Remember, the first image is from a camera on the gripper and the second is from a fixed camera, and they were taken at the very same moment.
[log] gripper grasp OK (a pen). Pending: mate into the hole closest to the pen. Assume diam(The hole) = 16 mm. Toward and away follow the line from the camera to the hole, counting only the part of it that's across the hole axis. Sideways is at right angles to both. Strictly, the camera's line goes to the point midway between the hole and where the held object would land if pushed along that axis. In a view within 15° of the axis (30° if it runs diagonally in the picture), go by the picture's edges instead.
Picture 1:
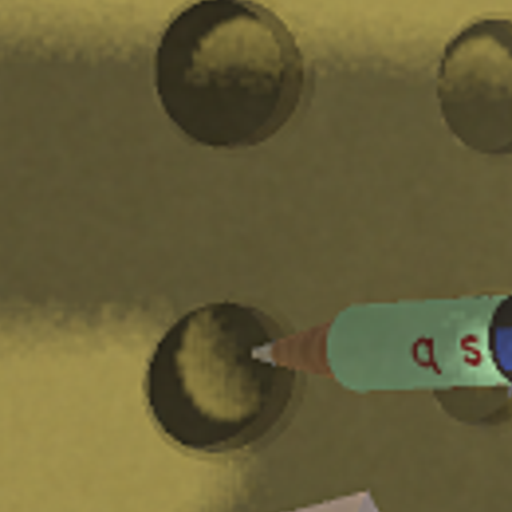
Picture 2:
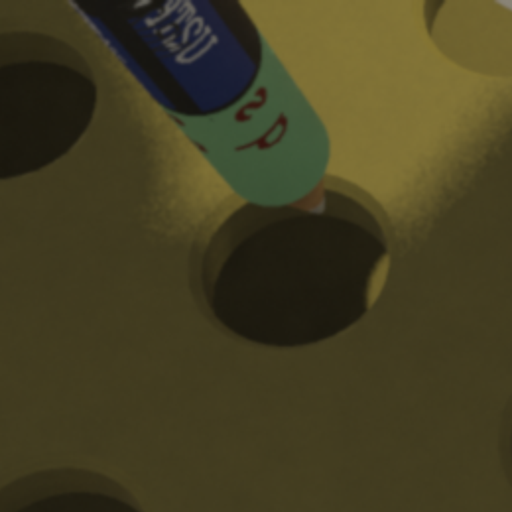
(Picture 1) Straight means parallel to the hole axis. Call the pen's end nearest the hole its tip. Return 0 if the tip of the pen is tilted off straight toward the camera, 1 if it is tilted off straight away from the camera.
0
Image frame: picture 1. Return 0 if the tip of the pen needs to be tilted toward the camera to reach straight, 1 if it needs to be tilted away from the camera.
1
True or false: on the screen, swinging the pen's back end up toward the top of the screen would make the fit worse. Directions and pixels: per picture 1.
True
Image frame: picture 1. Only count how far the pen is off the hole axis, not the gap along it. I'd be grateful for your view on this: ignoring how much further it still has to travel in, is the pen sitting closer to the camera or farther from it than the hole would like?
closer
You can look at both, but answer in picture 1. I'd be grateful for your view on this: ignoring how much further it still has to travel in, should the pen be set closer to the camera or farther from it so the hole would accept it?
farther
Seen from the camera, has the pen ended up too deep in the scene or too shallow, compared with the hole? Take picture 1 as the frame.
Too shallow
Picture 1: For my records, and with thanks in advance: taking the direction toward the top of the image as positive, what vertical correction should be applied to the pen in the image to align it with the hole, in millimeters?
-3.1 mm
